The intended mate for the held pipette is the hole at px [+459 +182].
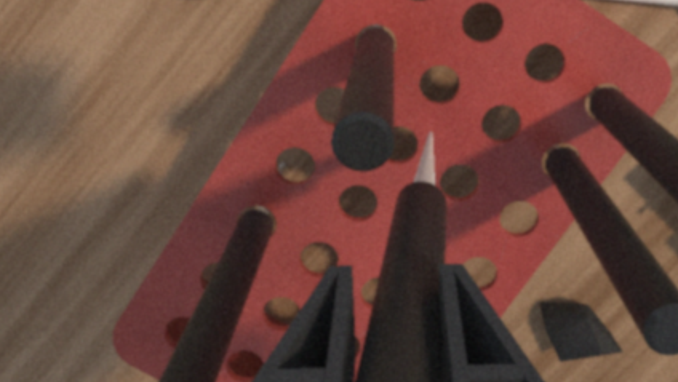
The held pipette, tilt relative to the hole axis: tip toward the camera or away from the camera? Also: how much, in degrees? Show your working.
Tip at (430, 133)
50 mm back along its center line: (419, 219)
If it were straight, that would be at (446, 231)
The difference has a component of 16.3 px toward the camera
At about 4.7 px/mm, that's 16.3 / 4.7 = 3.5 mm
Its tail end leans asin(3.5 / 50) = 4° that way, so its tip points away from the camera
Final answer: Away, 4 degrees
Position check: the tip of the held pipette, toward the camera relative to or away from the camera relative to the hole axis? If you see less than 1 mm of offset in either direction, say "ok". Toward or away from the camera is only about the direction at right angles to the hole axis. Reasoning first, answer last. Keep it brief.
Tip at (430, 133), hole at (459, 182)
Gap along the axis ≈ 7.8 mm
Pushed straight in, it lands at (429, 123)
Its miss has a component of 63.9 px toward the camera
Scale that way ≈ 3.16 px/mm
Offset = 63.9 / 3.16 = 20.2 mm
Final answer: Toward
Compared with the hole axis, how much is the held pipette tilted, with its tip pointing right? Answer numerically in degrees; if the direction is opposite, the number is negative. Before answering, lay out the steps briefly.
Tip at (430, 133)
50 mm back along its center line: (419, 219)
If it were straight, that would be at (446, 231)
The difference has a component of 23.9 px left
At about 5.12 px/mm, that's 23.9 / 5.12 = 4.7 mm
Its tail end leans asin(4.7 / 50) = 5° that way, so its tip points right
Final answer: 5
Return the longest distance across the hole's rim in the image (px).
40 px
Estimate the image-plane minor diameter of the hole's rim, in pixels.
37 px
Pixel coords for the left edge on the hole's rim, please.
(440, 186)
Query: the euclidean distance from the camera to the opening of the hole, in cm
18.2 cm
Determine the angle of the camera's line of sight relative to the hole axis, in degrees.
27 degrees
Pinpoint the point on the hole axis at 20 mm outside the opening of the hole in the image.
(468, 217)
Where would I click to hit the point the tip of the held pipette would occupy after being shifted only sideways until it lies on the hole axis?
(462, 195)
